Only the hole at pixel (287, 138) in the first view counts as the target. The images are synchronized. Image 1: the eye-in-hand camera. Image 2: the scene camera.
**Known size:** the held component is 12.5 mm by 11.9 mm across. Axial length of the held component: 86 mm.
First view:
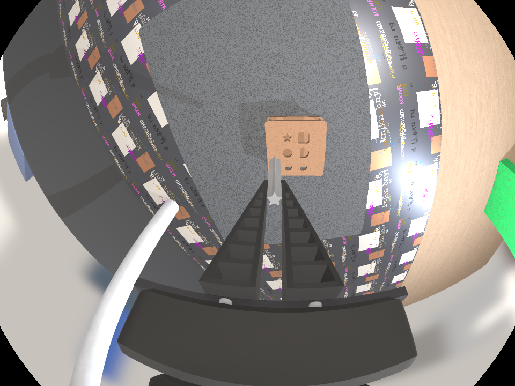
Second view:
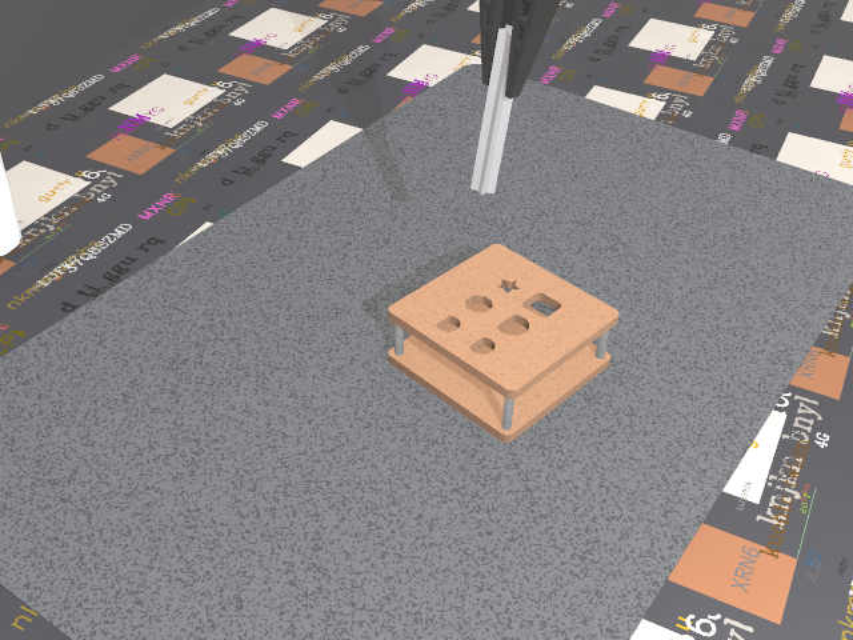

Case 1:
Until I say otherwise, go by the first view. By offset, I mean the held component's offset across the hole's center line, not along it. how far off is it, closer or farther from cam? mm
farther, 11 mm
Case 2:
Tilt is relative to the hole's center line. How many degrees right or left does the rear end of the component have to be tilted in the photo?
3° left.
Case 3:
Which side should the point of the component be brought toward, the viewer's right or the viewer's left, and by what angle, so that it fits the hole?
The viewer's right, 3°
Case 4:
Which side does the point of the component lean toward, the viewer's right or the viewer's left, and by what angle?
The viewer's left, 3°
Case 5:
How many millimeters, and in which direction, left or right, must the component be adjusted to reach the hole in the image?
14 mm, right
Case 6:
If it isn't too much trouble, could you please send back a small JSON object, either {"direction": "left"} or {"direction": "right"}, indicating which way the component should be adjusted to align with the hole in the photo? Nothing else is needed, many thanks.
{"direction": "right"}
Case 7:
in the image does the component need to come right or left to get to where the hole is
right
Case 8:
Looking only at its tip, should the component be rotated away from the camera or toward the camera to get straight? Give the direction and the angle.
Toward the camera, 5°
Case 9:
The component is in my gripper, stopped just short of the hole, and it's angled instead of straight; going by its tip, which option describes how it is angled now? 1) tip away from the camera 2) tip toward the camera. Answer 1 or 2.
1
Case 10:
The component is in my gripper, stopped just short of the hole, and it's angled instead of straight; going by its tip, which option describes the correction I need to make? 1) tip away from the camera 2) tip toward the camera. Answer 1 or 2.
2
